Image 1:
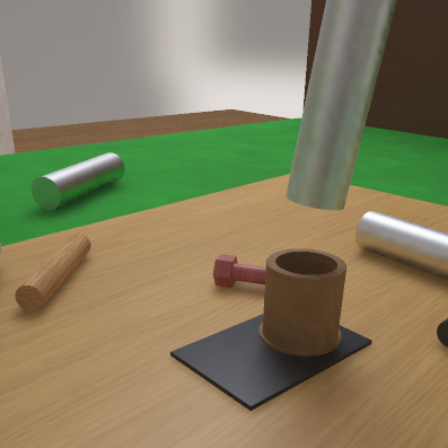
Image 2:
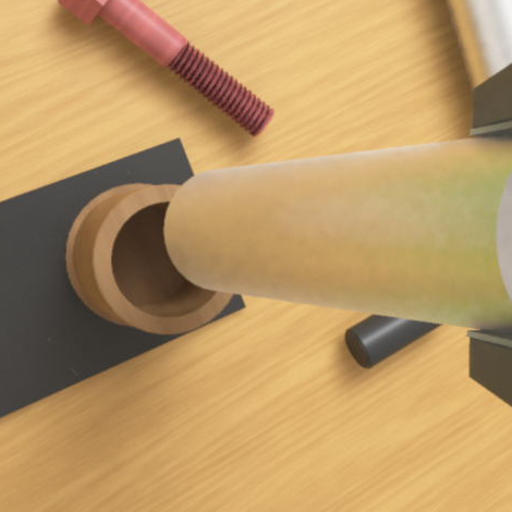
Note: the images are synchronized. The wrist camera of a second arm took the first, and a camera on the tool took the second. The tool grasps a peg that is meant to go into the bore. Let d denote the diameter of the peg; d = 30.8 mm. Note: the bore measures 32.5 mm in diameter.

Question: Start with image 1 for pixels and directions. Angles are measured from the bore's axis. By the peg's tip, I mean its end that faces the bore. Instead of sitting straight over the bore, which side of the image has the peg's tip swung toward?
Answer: Left
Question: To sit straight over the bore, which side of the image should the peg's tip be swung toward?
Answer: Right
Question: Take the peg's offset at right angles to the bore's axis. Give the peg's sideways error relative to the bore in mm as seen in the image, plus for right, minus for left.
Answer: +1 mm
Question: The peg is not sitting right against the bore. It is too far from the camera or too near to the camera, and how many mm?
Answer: Too far from the camera, by 10 mm.
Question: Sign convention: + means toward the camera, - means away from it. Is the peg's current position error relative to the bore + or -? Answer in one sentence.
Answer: The error is -.
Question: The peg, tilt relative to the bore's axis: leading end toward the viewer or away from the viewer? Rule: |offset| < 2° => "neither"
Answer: Toward
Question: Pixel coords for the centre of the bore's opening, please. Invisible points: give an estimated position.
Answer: (306, 262)
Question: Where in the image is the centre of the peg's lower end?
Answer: (314, 201)
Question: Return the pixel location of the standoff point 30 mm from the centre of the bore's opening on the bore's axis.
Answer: (311, 207)
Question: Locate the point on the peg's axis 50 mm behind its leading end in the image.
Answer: (338, 100)
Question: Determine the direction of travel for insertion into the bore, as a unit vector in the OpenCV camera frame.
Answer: [-0.03, 0.89, 0.45]
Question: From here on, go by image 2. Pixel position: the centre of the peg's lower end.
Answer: (222, 230)
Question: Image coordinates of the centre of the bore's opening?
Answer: (170, 259)
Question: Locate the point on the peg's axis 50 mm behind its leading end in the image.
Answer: (324, 231)
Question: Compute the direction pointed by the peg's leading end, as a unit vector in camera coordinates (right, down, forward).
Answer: [-0.56, -0.03, 0.83]
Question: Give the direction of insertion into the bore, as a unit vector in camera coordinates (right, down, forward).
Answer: [-0.43, -0.03, 0.90]
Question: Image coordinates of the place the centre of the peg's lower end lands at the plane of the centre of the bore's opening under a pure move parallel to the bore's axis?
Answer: (192, 229)
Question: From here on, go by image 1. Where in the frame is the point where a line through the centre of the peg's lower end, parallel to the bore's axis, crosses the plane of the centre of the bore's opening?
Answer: (309, 255)
